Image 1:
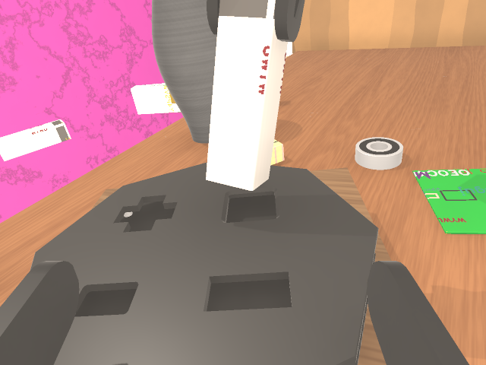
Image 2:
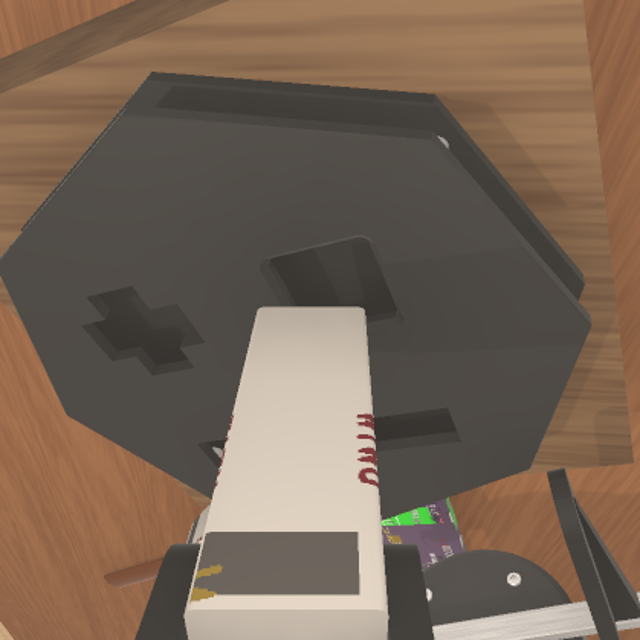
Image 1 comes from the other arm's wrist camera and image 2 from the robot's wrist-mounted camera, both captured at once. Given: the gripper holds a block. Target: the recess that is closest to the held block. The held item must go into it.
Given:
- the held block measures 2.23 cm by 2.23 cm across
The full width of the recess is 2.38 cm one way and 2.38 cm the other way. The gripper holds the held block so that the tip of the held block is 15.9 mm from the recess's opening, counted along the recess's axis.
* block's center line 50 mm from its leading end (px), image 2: (300, 516)
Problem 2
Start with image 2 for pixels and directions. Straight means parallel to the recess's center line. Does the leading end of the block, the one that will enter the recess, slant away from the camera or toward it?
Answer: away
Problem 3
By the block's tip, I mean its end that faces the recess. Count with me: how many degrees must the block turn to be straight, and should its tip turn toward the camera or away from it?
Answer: 18 degrees, toward the camera.
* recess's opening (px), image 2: (333, 293)
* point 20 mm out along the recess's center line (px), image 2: (320, 357)
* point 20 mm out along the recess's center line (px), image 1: (245, 167)
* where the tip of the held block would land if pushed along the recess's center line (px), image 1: (242, 207)
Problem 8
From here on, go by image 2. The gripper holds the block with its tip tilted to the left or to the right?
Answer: The tip is tilted to the left.
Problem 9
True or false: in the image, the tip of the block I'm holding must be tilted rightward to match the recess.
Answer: True
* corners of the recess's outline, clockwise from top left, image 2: (263, 264), (365, 239), (399, 321), (306, 338)
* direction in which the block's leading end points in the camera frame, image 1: [-0.11, 0.94, 0.31]
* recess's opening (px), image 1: (250, 203)
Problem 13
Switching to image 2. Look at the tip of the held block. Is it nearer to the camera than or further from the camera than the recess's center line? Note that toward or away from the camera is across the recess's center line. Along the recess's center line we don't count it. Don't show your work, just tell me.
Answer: further
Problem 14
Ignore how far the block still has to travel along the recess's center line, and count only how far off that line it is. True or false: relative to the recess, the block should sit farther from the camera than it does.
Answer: False
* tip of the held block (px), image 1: (238, 178)
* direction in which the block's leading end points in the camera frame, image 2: [0.00, -0.53, 0.85]
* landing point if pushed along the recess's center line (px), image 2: (322, 304)
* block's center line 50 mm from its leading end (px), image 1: (251, 62)
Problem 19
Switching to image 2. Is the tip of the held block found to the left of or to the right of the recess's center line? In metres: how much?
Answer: left, 0.0019 m
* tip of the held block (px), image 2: (312, 354)
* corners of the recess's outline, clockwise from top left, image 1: (228, 192), (274, 188), (276, 216), (224, 220)
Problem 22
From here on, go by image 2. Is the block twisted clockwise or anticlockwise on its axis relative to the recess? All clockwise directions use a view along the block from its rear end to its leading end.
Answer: clockwise
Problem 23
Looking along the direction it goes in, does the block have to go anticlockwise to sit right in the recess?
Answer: Yes
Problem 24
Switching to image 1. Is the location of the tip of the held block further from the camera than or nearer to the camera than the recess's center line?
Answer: nearer
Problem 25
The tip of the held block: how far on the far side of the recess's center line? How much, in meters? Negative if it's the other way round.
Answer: -0.0022
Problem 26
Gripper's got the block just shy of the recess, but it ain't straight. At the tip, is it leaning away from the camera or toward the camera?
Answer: Toward
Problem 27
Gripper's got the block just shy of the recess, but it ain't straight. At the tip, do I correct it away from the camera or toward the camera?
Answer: Away
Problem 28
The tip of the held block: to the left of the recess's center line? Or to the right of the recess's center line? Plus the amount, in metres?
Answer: left, 0.0040 m
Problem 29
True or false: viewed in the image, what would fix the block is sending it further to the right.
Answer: True
